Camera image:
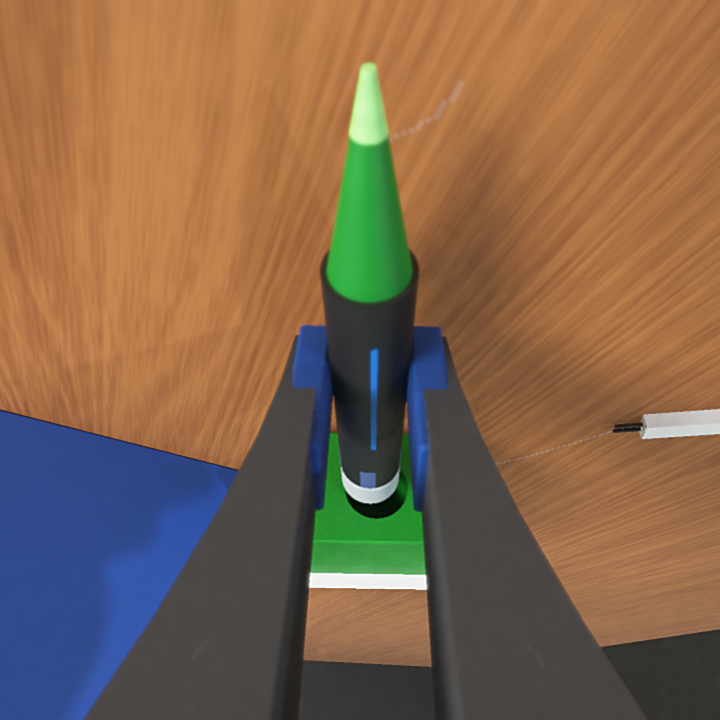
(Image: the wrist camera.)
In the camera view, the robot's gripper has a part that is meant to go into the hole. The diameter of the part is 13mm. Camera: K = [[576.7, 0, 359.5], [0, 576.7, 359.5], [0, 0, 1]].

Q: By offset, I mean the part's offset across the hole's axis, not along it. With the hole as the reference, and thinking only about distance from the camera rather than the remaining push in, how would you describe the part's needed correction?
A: Closer to the camera

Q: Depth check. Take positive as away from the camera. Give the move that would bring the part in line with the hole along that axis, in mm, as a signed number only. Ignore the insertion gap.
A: -1.5

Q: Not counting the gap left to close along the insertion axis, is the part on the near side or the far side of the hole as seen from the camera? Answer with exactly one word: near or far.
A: far

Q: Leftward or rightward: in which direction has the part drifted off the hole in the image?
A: Leftward

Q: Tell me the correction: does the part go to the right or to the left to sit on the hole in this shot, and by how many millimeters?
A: To the right, 1.4 millimeters

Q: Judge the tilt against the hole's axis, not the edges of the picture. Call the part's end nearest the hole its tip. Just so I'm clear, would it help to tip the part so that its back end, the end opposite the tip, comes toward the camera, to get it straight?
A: Yes
